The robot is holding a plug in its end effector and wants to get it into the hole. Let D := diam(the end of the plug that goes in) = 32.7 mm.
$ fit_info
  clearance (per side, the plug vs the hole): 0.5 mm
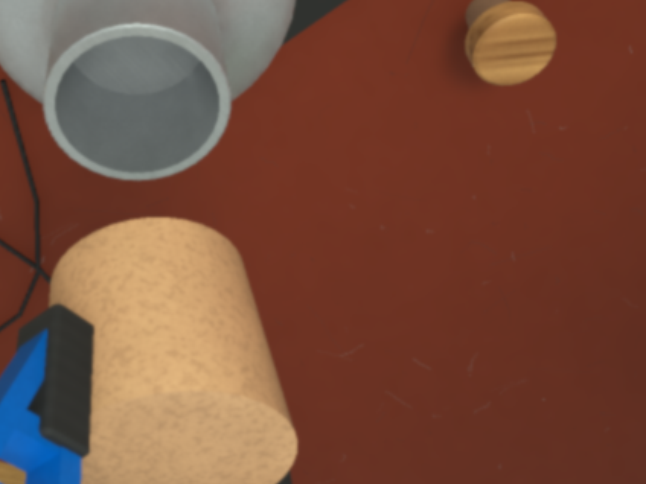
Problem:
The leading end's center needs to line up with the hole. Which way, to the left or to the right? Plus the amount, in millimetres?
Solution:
left, 1 mm
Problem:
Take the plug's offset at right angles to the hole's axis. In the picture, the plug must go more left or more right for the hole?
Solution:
More left
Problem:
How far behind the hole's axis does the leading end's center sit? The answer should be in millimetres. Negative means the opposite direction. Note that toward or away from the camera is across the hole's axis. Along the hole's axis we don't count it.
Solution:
0
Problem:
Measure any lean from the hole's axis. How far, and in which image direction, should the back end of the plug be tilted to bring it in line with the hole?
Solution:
3.8° to the left
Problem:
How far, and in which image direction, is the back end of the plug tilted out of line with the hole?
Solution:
3.8° to the right
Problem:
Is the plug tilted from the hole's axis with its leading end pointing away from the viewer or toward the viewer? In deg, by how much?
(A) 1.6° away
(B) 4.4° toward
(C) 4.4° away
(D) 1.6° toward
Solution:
B
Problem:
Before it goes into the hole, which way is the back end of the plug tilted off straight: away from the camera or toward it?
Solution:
The back end is tilted 4.4° away from the camera.
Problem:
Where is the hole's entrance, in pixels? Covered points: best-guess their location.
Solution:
(137, 108)
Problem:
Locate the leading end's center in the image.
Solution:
(148, 285)
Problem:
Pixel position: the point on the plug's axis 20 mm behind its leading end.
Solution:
(161, 394)
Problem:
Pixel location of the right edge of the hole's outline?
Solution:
(219, 106)
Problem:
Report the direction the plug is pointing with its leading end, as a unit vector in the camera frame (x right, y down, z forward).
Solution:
[-0.13, -0.67, 0.73]
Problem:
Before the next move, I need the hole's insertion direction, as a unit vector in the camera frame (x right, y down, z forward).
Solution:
[-0.06, -0.61, 0.79]
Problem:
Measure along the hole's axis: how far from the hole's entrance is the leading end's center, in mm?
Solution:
50 mm
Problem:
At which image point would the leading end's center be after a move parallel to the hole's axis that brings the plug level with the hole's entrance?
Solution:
(143, 108)
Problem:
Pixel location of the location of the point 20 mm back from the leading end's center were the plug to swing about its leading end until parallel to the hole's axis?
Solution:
(151, 388)
